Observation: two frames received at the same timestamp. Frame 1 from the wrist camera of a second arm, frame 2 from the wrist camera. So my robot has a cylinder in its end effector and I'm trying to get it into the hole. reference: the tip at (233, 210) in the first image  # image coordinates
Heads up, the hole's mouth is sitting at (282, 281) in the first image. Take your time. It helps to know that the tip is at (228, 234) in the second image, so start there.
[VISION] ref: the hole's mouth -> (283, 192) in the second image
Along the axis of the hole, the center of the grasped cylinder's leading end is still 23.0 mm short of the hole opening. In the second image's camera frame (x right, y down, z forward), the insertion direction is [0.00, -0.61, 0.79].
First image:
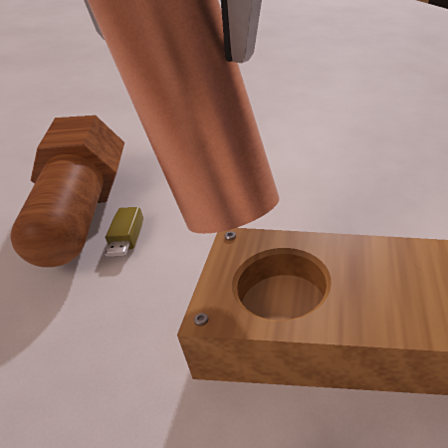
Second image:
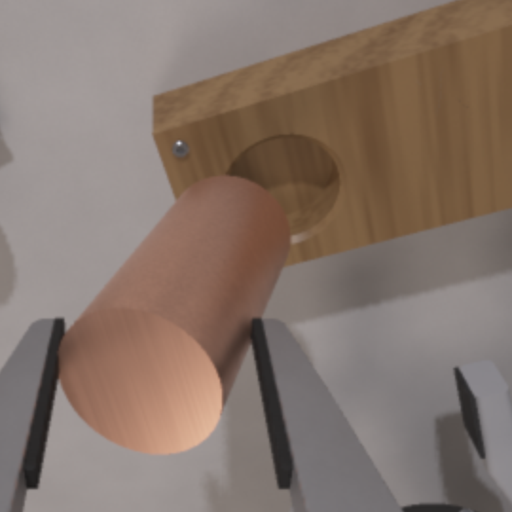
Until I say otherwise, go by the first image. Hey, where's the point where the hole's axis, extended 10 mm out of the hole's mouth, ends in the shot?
(280, 259)
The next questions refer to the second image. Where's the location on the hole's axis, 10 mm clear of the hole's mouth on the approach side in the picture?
(289, 212)
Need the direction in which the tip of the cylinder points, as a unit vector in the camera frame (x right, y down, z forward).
[0.33, -0.47, 0.82]
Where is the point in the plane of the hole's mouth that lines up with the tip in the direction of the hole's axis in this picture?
(221, 186)
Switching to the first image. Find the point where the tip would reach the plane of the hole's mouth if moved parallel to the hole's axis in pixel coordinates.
(241, 264)
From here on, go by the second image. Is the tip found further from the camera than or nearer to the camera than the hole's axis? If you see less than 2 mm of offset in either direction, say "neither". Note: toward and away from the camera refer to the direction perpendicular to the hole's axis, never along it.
Nearer
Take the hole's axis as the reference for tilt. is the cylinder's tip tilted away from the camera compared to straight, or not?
yes
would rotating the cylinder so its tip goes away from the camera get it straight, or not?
no
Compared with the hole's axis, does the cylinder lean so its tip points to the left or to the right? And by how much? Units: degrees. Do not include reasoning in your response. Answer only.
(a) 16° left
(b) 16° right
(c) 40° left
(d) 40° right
b
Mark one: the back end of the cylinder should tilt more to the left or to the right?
right
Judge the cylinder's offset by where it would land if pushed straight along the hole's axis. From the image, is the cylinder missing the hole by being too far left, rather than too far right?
Yes
